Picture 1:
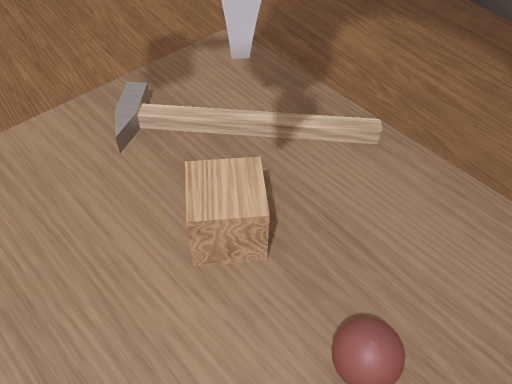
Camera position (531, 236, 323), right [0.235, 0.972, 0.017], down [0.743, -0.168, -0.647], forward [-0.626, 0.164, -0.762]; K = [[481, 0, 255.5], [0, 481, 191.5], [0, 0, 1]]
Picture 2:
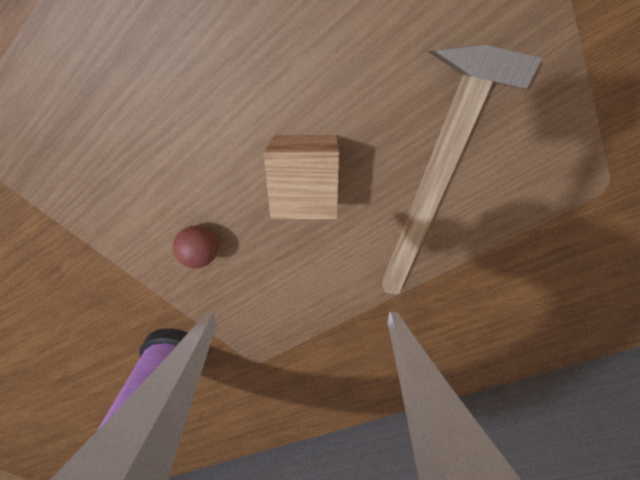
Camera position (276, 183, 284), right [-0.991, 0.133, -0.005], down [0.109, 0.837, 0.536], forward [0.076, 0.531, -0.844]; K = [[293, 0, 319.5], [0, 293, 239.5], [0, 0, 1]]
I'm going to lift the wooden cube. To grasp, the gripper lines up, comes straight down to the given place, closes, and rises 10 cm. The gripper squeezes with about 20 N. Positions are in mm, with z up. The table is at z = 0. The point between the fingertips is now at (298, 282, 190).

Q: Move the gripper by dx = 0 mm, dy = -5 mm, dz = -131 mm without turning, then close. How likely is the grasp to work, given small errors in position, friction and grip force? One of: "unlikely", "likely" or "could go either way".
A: could go either way

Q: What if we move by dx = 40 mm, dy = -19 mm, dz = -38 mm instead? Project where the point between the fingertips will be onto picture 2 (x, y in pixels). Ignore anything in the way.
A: (226, 246)

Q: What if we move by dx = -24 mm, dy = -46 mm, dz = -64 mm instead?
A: (336, 166)

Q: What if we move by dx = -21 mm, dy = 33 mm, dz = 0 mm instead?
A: (353, 358)

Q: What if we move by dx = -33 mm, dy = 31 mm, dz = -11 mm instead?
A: (374, 337)
